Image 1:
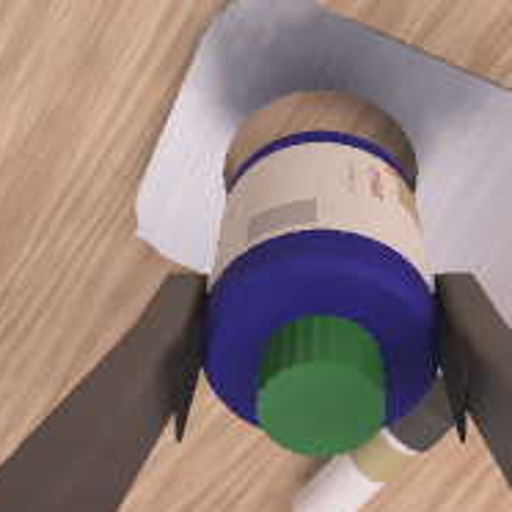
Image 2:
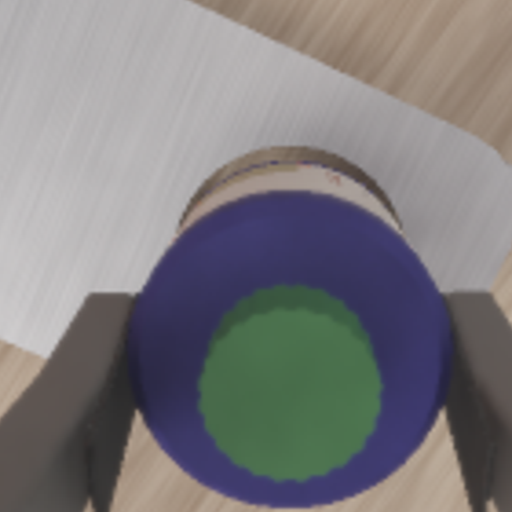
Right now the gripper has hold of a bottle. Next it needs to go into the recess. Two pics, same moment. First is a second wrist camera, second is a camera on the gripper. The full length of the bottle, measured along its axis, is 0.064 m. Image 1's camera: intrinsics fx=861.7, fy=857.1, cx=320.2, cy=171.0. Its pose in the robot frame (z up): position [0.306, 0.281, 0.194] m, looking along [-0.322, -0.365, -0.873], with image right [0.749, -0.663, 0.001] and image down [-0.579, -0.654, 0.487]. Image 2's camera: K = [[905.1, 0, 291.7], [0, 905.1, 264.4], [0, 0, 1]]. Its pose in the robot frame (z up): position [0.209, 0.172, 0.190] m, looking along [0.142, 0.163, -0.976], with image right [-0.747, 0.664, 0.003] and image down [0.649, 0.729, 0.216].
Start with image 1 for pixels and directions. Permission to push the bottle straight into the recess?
Yes. It's lined up and straight, so guide it straight in.
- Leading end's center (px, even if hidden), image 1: (320, 211)
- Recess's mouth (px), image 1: (320, 178)
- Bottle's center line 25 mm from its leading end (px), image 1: (320, 274)
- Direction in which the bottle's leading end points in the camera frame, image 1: [0.00, -0.49, 0.87]
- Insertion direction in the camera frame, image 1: [0.00, -0.49, 0.87]
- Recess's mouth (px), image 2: (289, 262)
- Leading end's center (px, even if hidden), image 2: (289, 275)
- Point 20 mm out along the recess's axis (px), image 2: (289, 286)
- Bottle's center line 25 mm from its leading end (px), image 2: (289, 310)
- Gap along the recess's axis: 14 mm
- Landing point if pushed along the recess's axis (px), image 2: (289, 259)
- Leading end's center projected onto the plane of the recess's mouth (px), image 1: (320, 180)
